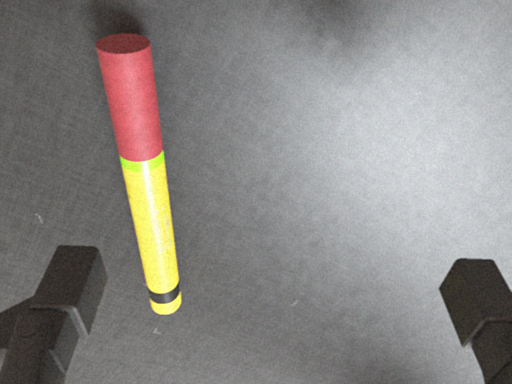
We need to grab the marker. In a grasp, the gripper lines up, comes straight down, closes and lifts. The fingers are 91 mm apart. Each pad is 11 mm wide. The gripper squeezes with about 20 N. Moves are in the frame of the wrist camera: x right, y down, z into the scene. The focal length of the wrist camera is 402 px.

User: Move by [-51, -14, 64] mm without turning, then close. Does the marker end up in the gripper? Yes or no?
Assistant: Yes

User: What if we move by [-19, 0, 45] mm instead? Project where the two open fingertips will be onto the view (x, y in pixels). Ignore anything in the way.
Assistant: [99, 241] and [340, 249]
